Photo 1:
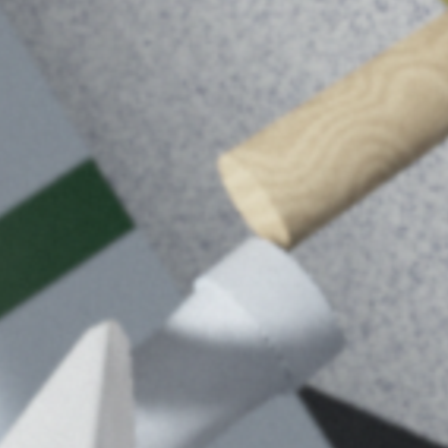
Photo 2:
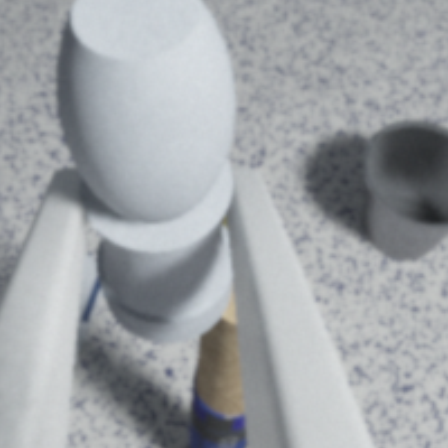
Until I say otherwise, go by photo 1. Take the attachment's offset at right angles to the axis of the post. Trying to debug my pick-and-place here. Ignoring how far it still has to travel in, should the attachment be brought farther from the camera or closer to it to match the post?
Closer
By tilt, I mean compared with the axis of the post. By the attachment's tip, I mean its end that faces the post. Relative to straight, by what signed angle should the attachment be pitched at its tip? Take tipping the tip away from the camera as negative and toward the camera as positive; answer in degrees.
+4°
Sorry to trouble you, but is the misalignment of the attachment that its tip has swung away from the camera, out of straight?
Yes
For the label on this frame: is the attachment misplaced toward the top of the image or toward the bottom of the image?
Bottom
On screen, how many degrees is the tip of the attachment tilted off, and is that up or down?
3°, up
